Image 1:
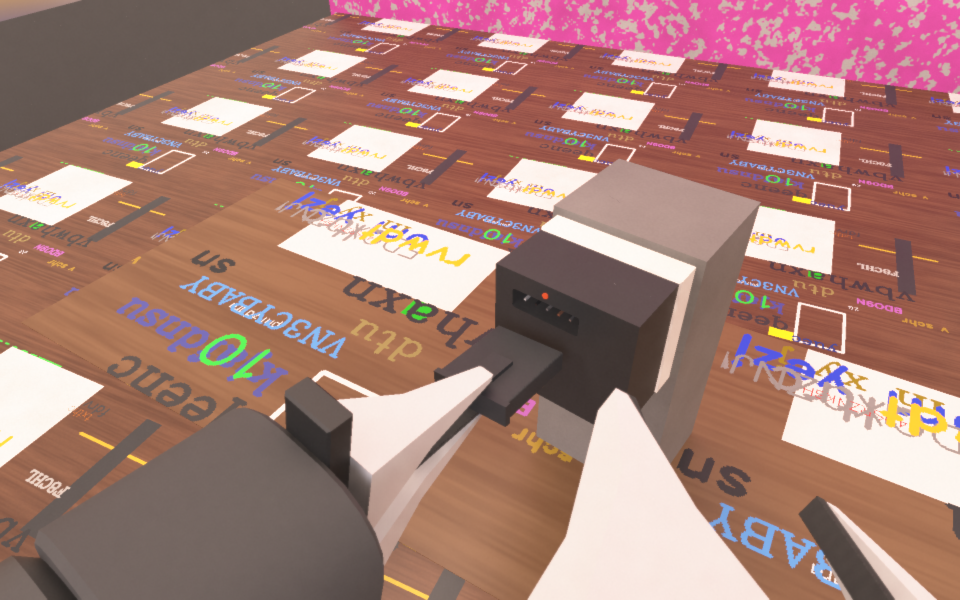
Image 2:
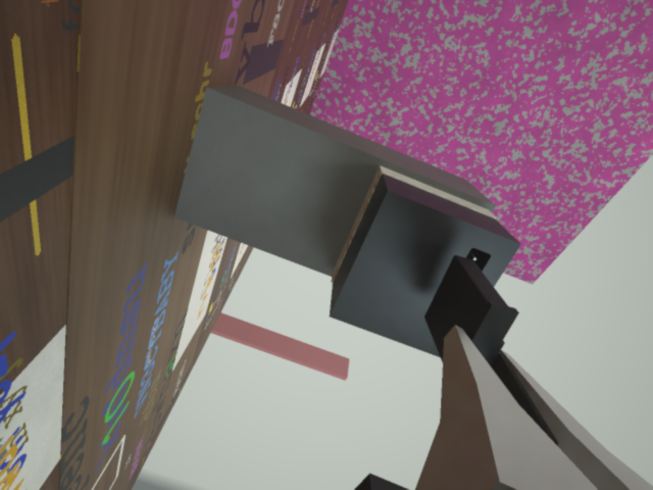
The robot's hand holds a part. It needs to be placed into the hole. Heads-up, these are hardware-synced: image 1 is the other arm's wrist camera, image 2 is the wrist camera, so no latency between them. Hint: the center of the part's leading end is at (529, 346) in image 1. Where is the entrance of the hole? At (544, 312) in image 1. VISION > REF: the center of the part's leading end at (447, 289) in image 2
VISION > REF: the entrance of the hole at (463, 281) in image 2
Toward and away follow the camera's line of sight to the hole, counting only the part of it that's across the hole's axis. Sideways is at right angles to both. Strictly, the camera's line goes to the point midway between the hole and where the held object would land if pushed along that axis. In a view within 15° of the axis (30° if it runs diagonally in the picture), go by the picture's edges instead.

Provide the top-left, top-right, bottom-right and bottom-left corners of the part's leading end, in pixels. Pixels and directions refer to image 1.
(498, 324), (563, 352), (562, 370), (498, 341)

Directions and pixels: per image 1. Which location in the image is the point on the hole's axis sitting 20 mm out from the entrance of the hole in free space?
(505, 346)

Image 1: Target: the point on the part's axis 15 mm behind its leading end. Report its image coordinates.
(500, 371)

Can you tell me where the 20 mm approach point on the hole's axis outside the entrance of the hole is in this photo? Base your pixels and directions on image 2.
(481, 313)

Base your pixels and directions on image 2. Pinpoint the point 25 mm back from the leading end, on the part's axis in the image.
(474, 338)

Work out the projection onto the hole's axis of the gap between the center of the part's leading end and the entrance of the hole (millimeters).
9.0 mm

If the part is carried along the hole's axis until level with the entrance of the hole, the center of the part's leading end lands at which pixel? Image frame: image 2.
(442, 276)

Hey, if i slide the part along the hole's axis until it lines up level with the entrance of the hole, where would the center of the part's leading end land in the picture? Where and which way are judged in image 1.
(546, 331)

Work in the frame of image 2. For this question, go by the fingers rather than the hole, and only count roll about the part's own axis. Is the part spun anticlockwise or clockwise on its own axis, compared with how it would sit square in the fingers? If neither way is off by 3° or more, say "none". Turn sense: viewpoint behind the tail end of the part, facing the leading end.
anticlockwise

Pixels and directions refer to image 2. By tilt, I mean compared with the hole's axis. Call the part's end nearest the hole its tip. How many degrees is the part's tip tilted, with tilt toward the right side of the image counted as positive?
-2°

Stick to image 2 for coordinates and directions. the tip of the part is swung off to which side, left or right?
left

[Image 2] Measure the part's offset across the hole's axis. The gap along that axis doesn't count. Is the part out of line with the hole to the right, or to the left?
left

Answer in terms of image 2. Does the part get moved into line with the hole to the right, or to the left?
right

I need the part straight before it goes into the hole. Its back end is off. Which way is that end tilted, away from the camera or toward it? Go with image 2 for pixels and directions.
Away from the camera.

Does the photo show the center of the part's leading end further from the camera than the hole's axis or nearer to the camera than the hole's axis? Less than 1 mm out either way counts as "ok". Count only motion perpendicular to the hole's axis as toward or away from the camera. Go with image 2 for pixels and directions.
nearer

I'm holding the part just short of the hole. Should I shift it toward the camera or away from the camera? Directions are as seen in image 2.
I should shift it away from the camera.

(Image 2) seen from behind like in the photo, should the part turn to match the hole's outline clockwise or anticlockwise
clockwise

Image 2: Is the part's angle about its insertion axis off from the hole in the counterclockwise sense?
Yes.
